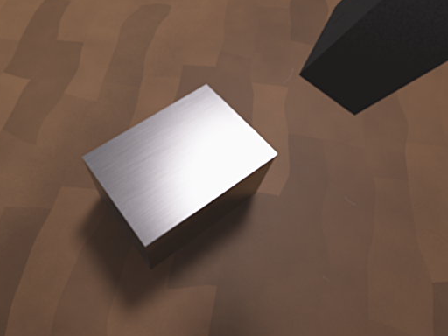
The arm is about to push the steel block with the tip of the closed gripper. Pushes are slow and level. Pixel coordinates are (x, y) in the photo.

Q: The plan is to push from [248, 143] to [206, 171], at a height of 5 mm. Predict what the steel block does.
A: It slides along with almost no turn.
